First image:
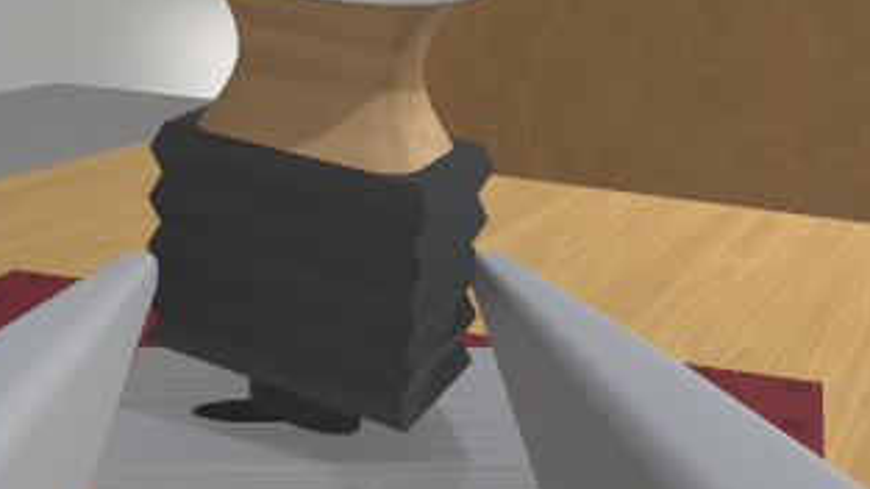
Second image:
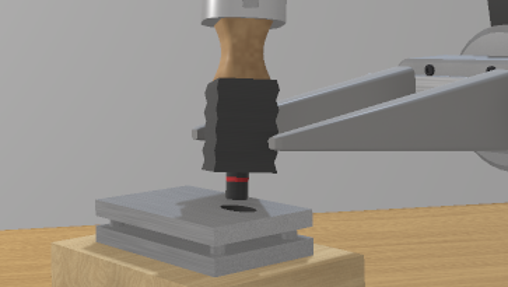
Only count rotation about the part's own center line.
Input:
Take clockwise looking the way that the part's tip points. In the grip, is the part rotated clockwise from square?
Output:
Yes

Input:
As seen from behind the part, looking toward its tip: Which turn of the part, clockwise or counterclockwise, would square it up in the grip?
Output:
Counterclockwise

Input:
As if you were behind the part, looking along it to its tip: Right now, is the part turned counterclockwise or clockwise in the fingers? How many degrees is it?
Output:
29° clockwise
